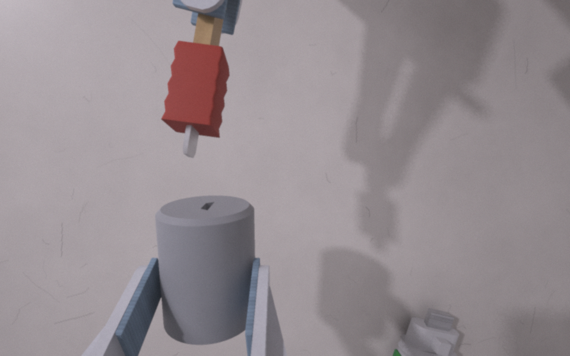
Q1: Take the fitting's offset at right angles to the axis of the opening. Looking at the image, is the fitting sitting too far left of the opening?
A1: Yes

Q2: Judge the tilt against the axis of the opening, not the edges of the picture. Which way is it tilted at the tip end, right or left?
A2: left

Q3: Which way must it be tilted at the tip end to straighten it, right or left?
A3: right

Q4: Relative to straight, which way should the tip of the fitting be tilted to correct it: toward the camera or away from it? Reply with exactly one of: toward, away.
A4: away

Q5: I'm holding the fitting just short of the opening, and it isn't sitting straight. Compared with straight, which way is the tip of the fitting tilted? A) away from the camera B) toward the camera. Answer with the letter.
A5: B

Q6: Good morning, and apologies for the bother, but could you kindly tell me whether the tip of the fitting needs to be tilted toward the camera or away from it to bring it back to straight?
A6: Away

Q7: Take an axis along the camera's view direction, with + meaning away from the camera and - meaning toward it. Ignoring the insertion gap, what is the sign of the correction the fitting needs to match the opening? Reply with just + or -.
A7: +

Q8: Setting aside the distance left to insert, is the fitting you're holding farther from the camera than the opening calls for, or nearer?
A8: Nearer
